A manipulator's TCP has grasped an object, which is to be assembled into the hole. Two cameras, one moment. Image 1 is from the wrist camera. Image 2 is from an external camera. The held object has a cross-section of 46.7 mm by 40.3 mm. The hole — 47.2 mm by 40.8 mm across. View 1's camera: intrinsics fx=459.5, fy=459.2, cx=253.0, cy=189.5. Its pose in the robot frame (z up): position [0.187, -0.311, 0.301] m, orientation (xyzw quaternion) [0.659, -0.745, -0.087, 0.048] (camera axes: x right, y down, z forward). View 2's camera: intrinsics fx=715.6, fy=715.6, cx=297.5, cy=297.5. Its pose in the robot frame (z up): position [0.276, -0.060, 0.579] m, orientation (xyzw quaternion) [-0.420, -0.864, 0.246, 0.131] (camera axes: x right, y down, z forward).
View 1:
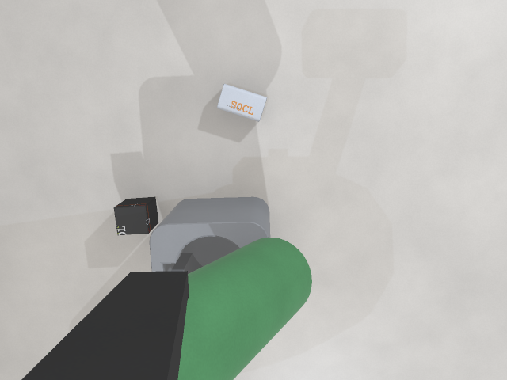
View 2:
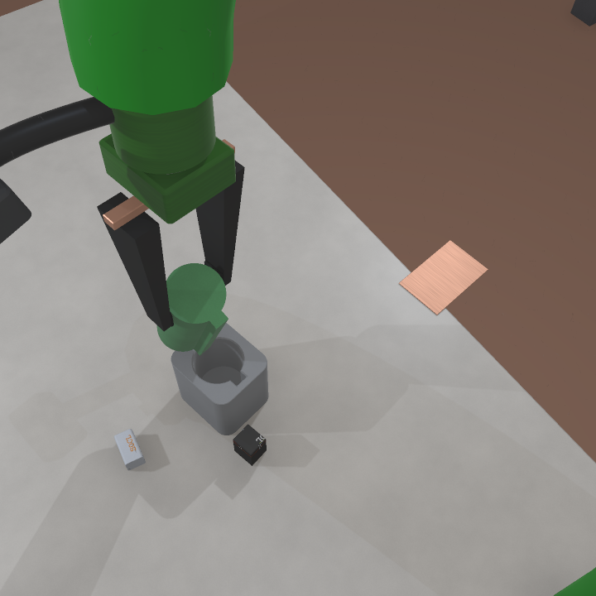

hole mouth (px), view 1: [211, 272]
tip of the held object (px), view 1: [273, 276]
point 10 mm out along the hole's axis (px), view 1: [208, 279]
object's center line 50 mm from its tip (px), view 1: [227, 310]
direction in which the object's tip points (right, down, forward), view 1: [0.41, -0.10, 0.91]
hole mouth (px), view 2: [218, 360]
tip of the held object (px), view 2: [182, 326]
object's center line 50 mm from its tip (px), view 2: [187, 313]
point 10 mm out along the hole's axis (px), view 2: [217, 354]
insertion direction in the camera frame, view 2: [-0.02, 0.54, 0.84]
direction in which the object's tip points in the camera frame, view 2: [-0.22, 0.23, 0.95]
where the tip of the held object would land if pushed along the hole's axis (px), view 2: [185, 338]
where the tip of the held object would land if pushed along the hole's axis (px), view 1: [273, 263]
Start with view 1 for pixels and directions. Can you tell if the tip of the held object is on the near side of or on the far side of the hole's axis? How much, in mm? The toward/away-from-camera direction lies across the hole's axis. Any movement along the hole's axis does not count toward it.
near side, 11.7 mm
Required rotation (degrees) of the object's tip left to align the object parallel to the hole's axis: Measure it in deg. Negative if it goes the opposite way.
22
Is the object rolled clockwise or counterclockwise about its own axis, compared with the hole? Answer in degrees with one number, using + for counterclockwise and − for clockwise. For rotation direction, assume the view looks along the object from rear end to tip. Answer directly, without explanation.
-2
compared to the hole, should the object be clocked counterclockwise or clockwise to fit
counterclockwise
